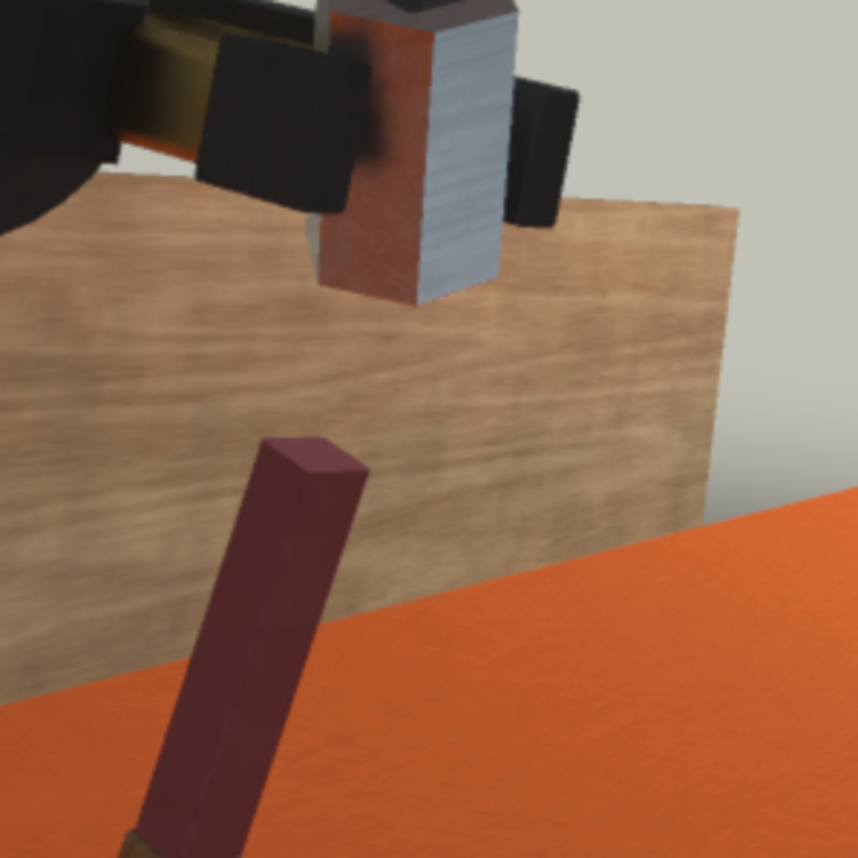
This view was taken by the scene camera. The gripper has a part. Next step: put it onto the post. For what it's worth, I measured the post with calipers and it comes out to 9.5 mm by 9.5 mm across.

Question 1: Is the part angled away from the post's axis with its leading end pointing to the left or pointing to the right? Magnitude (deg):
13° right

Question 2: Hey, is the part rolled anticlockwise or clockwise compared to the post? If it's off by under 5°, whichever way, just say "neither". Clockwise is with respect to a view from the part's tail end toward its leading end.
neither

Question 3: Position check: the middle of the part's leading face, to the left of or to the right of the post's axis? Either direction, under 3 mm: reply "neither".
neither

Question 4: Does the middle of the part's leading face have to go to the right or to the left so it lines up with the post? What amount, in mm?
2.2 mm left

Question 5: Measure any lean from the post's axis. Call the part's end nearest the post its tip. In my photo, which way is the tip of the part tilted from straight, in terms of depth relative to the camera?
Away from the camera

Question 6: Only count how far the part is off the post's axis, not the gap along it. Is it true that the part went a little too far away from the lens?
Yes

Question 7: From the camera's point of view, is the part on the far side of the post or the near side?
The far side
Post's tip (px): (316, 454)
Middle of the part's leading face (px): (401, 258)
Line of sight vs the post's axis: 71°
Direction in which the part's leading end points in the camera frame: [-0.15, 0.91, 0.39]
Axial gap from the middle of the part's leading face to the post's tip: 24.3 mm
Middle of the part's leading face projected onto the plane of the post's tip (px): (338, 449)
